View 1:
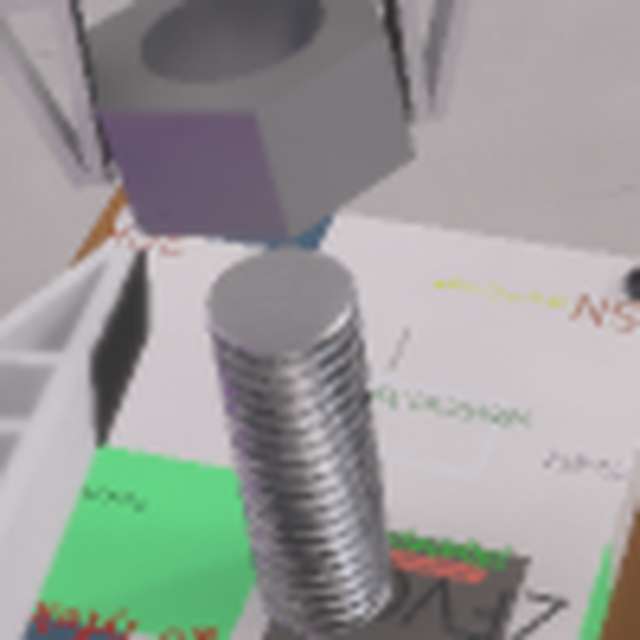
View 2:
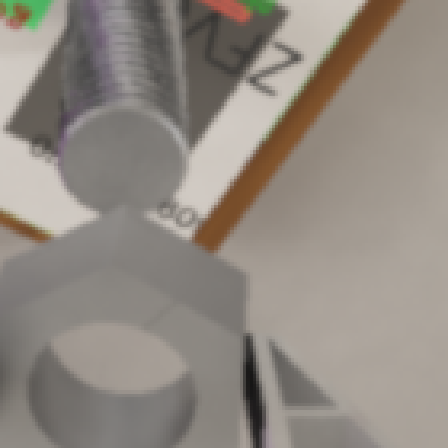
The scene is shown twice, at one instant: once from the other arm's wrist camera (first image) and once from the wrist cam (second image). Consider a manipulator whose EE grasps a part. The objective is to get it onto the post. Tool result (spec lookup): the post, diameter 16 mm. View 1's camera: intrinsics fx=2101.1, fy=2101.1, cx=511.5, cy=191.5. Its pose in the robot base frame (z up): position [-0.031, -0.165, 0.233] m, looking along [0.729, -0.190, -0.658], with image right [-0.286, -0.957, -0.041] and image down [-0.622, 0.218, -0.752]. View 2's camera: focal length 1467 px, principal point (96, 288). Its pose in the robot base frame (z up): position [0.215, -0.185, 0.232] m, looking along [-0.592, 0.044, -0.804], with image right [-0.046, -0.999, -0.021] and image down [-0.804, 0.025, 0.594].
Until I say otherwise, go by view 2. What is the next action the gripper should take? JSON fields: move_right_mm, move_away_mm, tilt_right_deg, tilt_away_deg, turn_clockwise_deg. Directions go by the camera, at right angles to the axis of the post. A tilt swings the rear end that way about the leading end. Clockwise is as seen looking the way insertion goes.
{"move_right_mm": -0.4, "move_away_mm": -6.0, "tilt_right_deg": 5, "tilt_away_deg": 8, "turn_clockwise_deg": 0}
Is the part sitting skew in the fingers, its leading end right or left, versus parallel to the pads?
Right
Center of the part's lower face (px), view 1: (267, 156)
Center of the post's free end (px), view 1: (281, 295)
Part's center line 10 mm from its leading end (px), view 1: (241, 64)
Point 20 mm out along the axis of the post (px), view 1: (257, 144)
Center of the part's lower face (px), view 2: (124, 327)
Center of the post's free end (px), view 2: (122, 164)
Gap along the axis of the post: 23.4 mm
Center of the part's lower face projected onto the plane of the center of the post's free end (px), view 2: (125, 207)
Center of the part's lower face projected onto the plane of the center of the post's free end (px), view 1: (294, 334)
